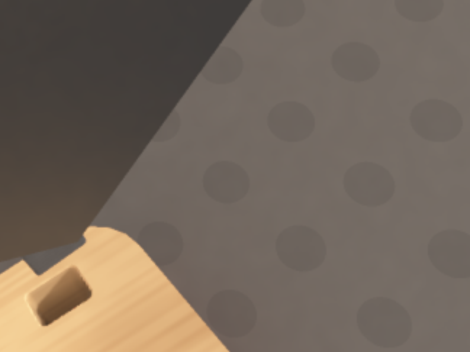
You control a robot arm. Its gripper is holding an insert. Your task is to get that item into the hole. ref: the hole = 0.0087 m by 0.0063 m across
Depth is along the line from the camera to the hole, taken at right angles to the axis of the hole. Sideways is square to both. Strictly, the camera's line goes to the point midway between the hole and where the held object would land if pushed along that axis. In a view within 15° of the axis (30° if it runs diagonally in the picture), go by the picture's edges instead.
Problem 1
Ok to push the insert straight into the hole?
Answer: No. Tilt the insert's rear end 4° to the right, pivoting on its leading end. Shift the insert 3.3 mm to the left. Then guide it straight in.

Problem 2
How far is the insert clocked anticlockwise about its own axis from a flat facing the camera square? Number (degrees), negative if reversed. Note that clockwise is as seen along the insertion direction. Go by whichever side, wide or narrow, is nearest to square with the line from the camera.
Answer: -3
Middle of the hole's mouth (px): (57, 295)
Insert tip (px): (53, 245)
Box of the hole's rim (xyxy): [23, 263, 93, 328]
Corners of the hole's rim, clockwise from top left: (23, 295), (72, 263), (93, 294), (41, 328)
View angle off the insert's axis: 41°
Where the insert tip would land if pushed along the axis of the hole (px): (78, 284)
